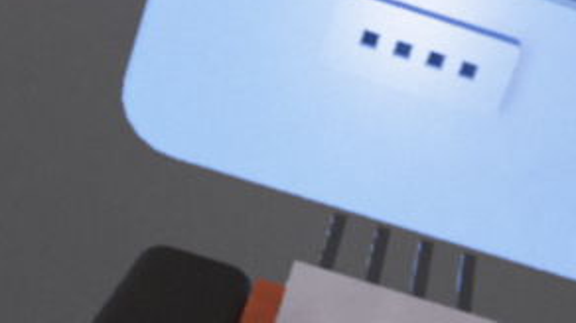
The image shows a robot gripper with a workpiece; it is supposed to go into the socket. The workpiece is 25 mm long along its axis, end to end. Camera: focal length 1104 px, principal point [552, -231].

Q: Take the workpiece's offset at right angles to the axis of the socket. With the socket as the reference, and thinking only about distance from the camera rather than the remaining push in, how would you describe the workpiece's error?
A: Further from the camera than the target
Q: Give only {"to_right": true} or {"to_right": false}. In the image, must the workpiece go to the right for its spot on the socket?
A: {"to_right": false}
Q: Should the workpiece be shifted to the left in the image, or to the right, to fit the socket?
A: It should be shifted to the left.
